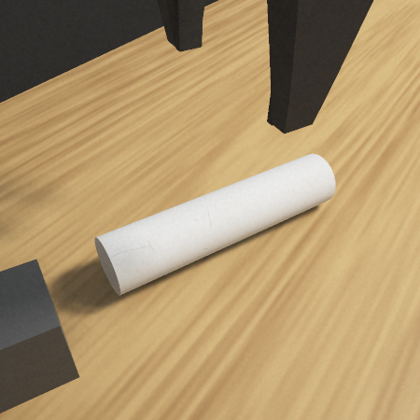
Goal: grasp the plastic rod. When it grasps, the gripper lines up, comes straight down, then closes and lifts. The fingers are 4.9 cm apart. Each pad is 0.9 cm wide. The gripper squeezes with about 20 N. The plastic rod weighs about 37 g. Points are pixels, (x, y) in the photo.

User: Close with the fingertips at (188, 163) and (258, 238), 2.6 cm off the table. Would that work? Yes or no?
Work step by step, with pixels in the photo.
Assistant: Way in: clear.
Between the pads: nothing. They close 0.3 cm short of it.
Answer: No
